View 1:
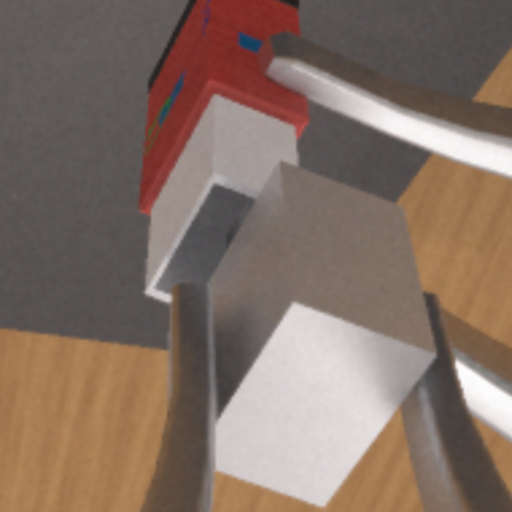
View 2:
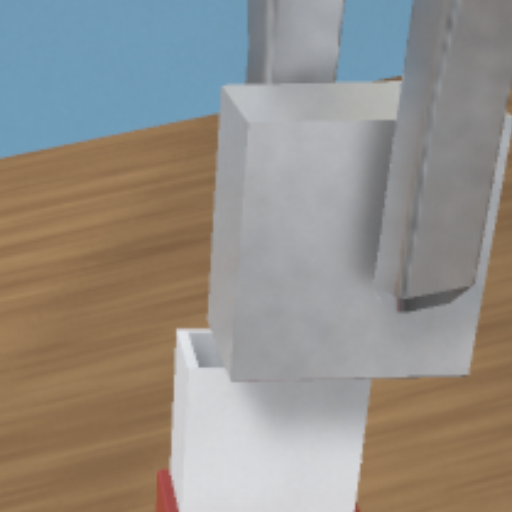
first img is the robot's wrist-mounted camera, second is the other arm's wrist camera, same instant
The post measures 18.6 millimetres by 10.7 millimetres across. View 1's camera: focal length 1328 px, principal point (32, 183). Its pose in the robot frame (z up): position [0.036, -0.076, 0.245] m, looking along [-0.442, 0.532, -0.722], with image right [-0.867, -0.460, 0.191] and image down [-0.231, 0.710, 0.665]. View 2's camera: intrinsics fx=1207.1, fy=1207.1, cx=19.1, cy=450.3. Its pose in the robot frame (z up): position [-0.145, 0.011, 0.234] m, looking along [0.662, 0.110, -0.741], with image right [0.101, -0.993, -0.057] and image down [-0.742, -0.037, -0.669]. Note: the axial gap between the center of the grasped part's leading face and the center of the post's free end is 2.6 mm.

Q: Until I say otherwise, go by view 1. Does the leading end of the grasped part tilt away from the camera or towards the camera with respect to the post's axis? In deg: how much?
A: 1° towards

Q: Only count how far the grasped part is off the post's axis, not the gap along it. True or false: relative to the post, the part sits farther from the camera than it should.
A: False

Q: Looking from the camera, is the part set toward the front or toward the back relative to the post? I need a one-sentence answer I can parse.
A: It is set toward the front.

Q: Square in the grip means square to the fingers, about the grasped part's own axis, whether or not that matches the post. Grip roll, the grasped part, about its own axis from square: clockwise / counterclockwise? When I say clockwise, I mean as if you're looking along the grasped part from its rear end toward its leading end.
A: Clockwise

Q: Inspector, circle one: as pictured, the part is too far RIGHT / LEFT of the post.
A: Right

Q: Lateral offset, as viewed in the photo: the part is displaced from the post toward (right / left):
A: Right
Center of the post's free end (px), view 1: (221, 252)
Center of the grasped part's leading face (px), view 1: (293, 258)
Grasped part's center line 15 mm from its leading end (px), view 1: (302, 347)
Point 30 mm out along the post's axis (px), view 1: (220, 438)
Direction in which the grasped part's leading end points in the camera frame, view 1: [0.10, -0.55, 0.83]
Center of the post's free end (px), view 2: (271, 347)
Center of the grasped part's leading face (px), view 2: (330, 349)
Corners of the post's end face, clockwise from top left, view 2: (176, 329), (347, 327), (373, 367), (188, 370)
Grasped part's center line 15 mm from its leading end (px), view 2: (347, 201)
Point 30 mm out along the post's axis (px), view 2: (296, 50)
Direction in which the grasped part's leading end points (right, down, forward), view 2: [0.02, 0.87, 0.48]
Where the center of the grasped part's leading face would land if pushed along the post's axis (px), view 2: (327, 373)
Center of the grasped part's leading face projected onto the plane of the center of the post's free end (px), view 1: (292, 244)

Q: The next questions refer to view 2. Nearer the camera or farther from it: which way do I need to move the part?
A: Farther from it.

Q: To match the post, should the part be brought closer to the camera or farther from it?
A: Farther
